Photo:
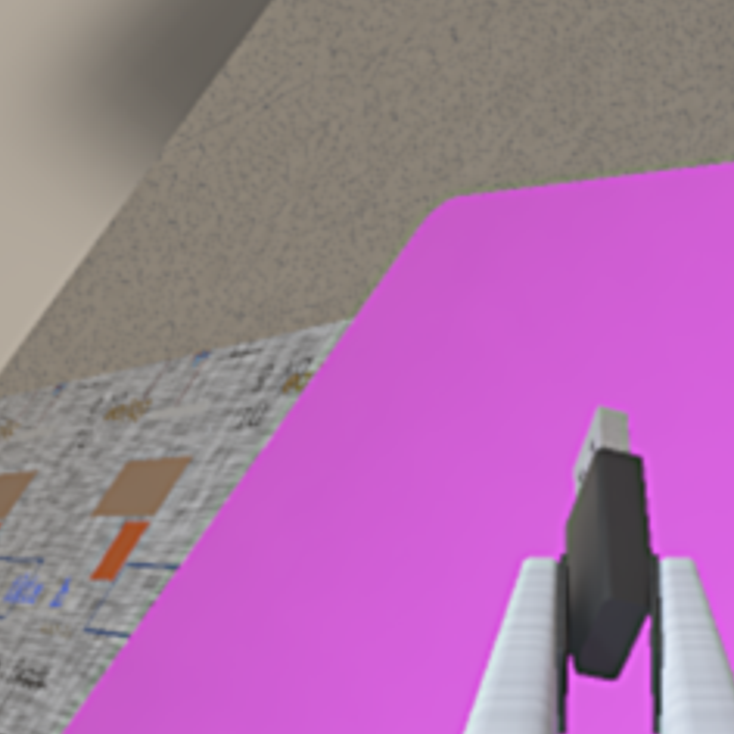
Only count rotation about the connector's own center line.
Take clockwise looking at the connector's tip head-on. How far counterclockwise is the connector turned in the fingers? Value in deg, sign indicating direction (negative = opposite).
18
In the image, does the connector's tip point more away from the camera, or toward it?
Away
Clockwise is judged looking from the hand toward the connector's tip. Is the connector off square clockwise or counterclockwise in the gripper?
Clockwise
